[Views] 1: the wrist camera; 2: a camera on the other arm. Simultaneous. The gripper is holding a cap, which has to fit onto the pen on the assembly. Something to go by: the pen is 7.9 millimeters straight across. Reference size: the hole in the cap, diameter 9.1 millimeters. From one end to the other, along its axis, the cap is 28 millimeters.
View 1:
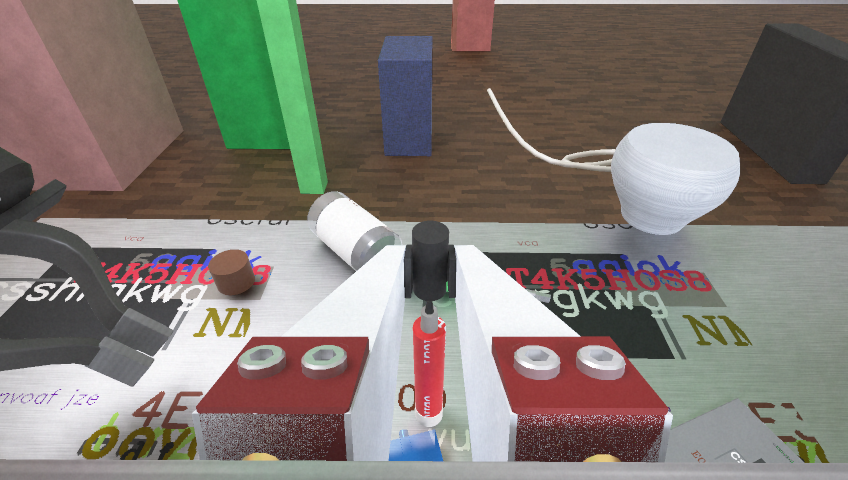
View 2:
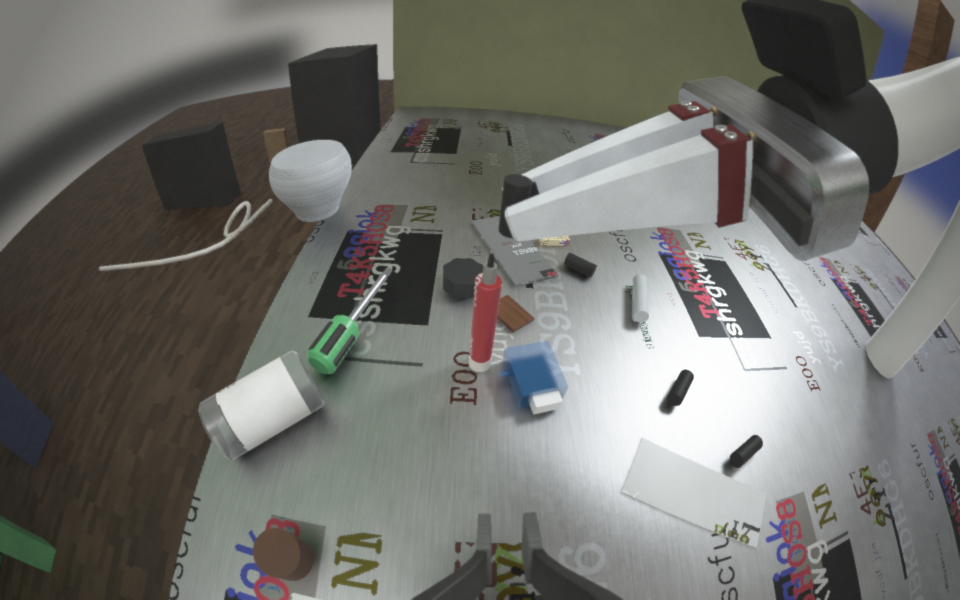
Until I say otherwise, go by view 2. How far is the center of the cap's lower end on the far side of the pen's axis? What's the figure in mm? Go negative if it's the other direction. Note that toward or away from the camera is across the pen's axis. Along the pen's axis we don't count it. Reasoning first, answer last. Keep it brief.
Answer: View 2: leading end at (511, 231), pen at (491, 255)
View 1: leading end at (429, 289), pen at (429, 300)
Let g be the gap along the axis, d the offset away from view 2's camera, and s the offset to the right in view 2
s ≈ 8.3 mm
In view 2 it looks 12.7 mm out along the axis: 0.79 g + 0.61 d - 0.02 s = 12.7
In view 1 it looks 0.0 mm across the axis (right is positive): 0.99 d - 0.11 s = 0.0
Solving: g = 15.6 mm, d = 0.9 mm
So: 0.9
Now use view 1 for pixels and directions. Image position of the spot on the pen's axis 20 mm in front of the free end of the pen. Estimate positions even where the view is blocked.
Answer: (429, 265)
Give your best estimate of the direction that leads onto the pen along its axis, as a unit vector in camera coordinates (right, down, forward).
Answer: [0.01, 0.77, 0.64]
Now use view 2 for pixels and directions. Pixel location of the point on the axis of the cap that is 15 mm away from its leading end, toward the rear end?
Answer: (514, 205)
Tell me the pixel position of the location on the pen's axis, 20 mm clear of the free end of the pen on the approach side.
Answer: (495, 222)
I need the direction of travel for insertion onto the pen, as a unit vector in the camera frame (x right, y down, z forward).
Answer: [-0.07, 0.71, 0.70]
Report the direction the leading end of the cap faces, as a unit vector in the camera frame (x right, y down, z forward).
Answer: [-0.07, 0.72, 0.69]
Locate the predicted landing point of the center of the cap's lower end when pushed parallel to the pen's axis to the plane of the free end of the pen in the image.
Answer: (507, 256)
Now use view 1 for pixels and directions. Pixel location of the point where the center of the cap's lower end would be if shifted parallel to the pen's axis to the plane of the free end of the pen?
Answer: (429, 315)
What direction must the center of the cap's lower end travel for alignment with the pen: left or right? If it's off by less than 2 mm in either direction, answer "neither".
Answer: neither
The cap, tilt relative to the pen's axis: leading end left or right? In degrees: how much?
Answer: 0°
